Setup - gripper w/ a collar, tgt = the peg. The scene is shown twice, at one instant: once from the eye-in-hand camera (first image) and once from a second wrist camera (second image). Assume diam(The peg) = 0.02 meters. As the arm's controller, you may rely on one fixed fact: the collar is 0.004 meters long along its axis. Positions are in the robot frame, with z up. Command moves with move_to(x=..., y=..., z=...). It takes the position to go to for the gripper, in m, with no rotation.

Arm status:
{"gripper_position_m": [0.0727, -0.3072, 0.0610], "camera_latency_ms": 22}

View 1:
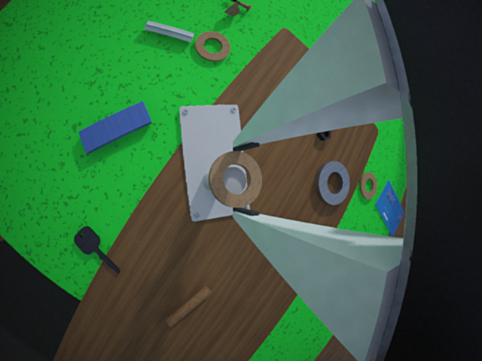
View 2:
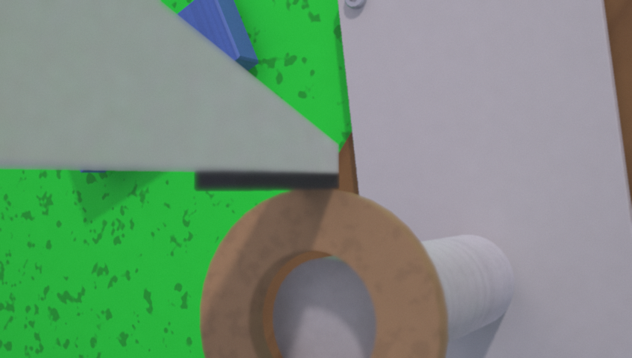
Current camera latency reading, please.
22 ms
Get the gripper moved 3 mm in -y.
move_to(x=0.0727, y=-0.3102, z=0.0610)
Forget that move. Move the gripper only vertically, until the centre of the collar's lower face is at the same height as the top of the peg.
move_to(x=0.0727, y=-0.3072, z=0.0588)
